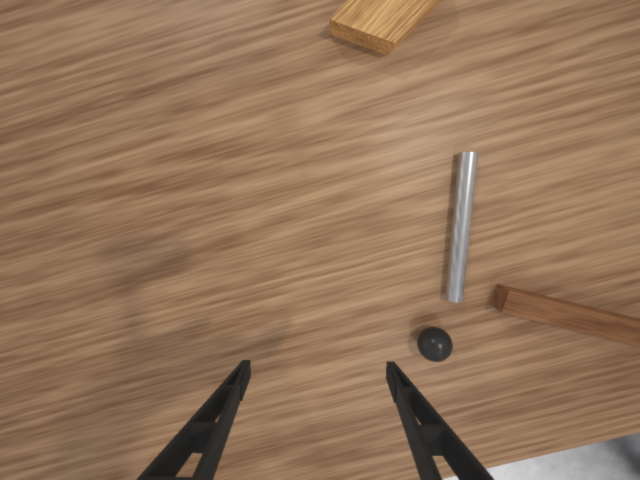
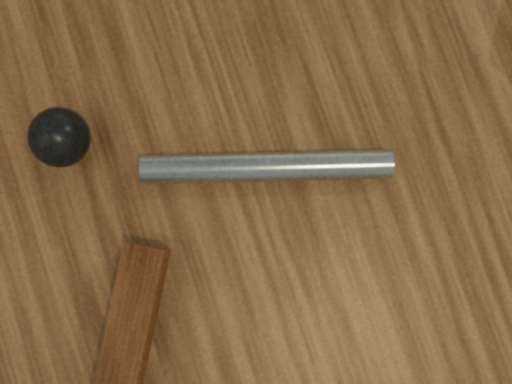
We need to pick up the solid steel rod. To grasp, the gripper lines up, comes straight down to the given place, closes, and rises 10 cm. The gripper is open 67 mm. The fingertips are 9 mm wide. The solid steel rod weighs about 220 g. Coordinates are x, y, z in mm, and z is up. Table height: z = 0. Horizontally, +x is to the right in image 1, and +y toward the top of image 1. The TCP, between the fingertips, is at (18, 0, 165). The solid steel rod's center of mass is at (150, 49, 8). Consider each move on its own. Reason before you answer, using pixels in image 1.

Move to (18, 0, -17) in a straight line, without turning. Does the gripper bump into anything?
Path of the gripper's tip: (318, 368) to (319, 272)
Height above the table: 165 mm to -17 mm
After 165 mm, a finger hits the table at (354, 272).
Answer: Yes.

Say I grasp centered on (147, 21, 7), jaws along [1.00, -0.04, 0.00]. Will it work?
Open fingertips: (420, 256) and (490, 259)
Their height above the table: 7 mm
Way in: clear.
The fingers overlap it by 9 mm from their tips.
Width at the pads: 15 mm
Once gripped, the pads press on it head-on.
Weight: about 220 g
Center of mass: (460, 228), 28 mm horizontally from the middle of where it's gripped
The pads can hold that.
Answer: Yes
